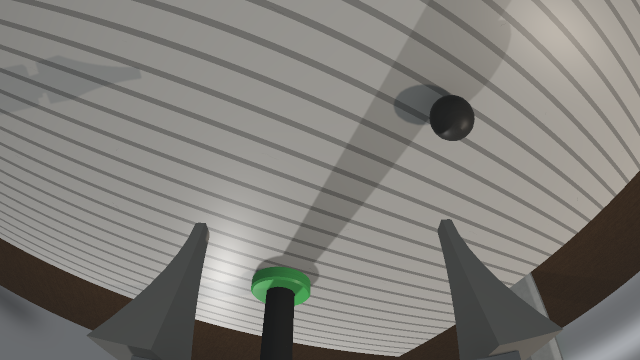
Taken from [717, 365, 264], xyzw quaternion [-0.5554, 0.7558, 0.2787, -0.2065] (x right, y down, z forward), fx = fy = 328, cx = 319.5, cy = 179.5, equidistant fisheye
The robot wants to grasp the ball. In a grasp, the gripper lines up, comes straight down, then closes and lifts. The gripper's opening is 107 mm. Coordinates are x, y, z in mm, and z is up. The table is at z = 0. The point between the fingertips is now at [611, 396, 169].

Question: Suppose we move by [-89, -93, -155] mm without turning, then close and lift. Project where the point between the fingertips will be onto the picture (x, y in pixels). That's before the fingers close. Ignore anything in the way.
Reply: [440, 142]

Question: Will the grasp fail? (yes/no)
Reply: yes

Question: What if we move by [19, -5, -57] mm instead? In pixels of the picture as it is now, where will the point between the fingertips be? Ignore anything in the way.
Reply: [320, 123]

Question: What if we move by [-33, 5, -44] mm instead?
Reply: [330, 209]
